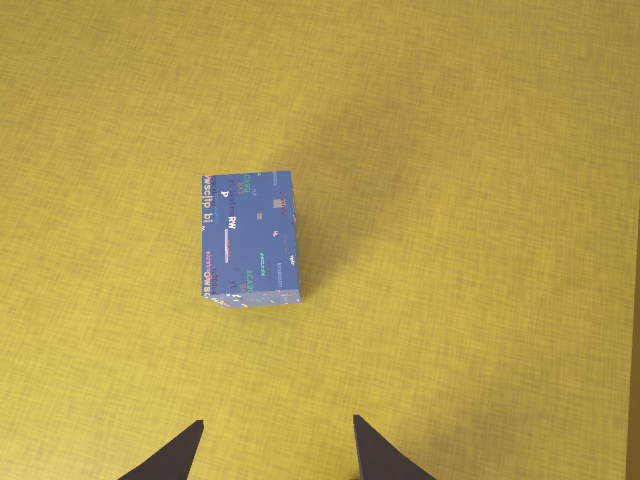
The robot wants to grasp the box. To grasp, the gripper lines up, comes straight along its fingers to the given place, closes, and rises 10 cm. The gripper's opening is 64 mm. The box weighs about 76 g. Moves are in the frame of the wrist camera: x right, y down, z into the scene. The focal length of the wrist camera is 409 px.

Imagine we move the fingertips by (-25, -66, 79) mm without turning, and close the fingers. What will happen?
It's held firmly, and lifts cleanly.
